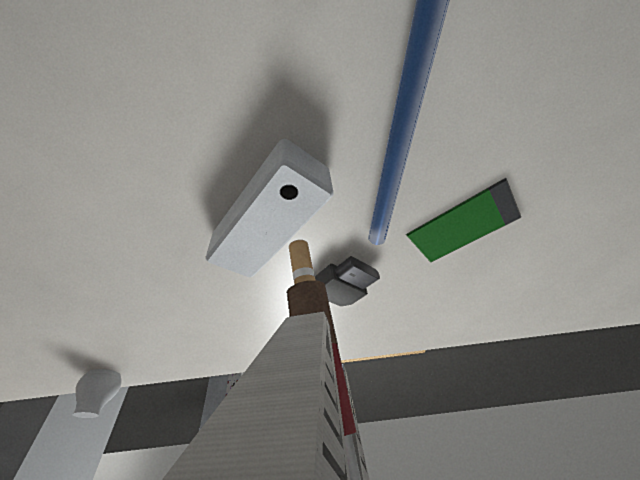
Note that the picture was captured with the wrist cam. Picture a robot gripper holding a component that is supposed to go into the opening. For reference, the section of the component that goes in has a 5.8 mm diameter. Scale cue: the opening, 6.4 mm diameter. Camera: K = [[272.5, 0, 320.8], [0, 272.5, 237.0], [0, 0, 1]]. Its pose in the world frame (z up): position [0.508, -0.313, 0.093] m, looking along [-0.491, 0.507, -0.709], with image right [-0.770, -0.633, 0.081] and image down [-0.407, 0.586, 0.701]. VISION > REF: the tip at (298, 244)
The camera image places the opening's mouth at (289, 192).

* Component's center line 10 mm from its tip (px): (303, 275)
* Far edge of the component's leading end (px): (298, 250)
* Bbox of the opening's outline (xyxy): [279, 184, 298, 200]
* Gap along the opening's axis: 21.6 mm
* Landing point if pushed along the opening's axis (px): (297, 200)
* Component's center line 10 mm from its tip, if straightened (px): (299, 272)

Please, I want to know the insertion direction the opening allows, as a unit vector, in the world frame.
[0.00, 0.00, -1.00]

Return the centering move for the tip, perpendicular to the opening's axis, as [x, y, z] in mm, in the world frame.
[4.1, -1.1, 0.0]

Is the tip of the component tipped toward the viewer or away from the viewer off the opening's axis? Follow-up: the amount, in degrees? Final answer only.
10° toward

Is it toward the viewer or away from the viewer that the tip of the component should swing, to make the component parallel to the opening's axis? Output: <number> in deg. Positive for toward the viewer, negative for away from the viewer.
-10

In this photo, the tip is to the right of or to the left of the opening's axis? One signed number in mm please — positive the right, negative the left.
2.7

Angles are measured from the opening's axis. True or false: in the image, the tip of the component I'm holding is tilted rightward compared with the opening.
False

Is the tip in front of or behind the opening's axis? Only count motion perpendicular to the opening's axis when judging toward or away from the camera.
Behind

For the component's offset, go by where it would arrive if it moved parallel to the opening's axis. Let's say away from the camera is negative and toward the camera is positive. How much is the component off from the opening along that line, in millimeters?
-3.2 mm

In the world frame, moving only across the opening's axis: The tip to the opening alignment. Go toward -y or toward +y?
-y
